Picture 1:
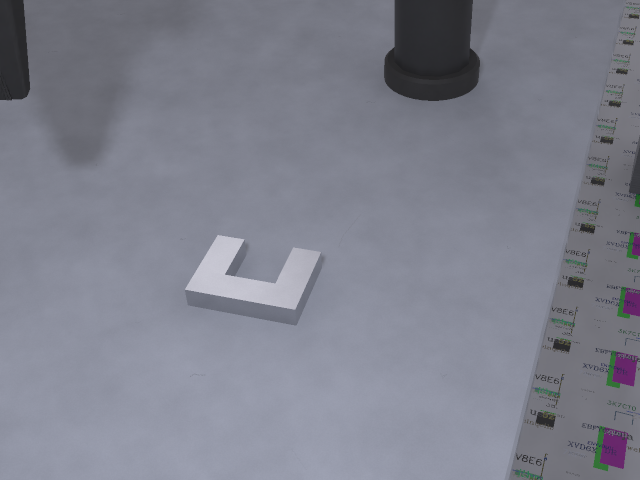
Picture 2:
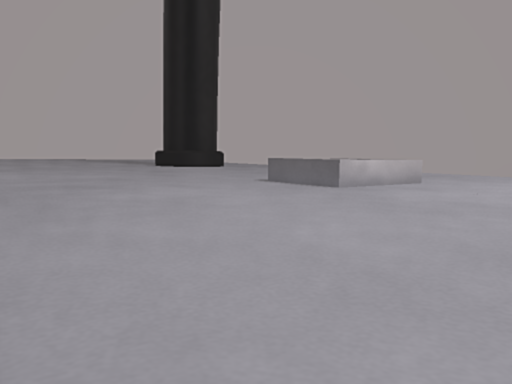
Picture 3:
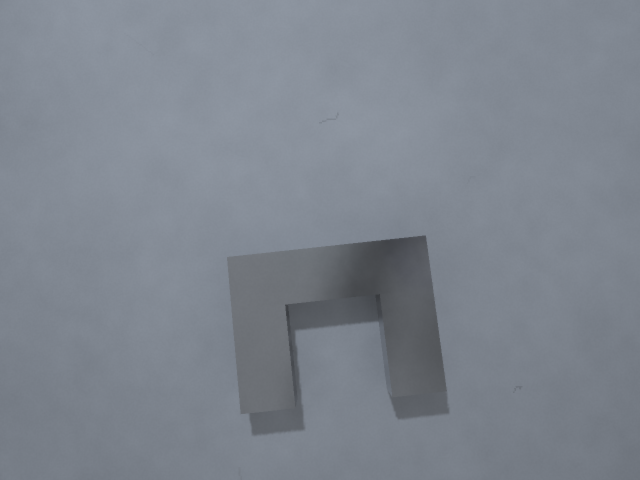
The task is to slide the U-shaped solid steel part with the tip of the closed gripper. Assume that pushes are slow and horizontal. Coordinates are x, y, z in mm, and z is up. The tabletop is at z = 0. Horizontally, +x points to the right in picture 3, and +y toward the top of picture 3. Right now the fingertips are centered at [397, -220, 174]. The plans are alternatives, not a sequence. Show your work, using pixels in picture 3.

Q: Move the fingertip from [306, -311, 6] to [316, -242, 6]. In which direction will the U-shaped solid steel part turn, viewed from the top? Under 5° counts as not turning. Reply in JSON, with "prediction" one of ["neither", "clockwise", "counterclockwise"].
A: Center of mass: [333, 310]
Path: [348, 365] to [369, 196]
Looking along the push, its line passes 9 mm right of the center of mass.
Pushing on the right turns it counterclockwise.
Answer: {"prediction": "counterclockwise"}

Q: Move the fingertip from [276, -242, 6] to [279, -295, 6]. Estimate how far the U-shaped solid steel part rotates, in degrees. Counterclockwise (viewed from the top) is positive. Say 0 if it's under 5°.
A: Center of mass: [333, 310]
Path: [274, 195] to [281, 325]
Looking along the push, its line passes 21 mm right of the center of mass.
Pushing on the right turns it counterclockwise.
Answer: 34

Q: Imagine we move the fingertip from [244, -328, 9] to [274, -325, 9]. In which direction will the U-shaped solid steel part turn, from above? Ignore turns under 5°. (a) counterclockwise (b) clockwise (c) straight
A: Center of mass: [333, 310]
Path: [189, 412] to [266, 404]
Looking along the push, its line passes 33 mm right of the center of mass.
Pushing on the right turns it counterclockwise.
Answer: a

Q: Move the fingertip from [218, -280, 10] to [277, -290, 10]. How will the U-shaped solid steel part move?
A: Center of mass: [333, 310]
Path: [128, 288] to [275, 312]
Looking along the push, its line passes 4 mm right of the center of mass.
That leaves almost no lever to turn it.
Answer: It slides along with almost no turn.

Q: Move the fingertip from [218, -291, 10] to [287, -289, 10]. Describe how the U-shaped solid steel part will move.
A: Center of mass: [333, 310]
Path: [126, 316] to [300, 310]
The line of the push goes through the center of mass.
That leaves almost no lever to turn it.
Answer: It slides along with almost no turn.

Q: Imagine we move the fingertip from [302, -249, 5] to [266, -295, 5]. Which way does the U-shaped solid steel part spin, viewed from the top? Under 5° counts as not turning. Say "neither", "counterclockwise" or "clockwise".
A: Center of mass: [333, 310]
Path: [336, 213] to [249, 324]
Looking along the push, its line passes 23 mm right of the center of mass.
Pushing on the right turns it counterclockwise.
Answer: counterclockwise

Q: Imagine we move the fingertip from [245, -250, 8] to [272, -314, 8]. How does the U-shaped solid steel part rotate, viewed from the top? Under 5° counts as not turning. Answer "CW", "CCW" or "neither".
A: Center of mass: [333, 310]
Path: [198, 213] to [262, 373]
Looking along the push, its line passes 36 mm right of the center of mass.
Pushing on the right turns it counterclockwise.
Answer: CCW
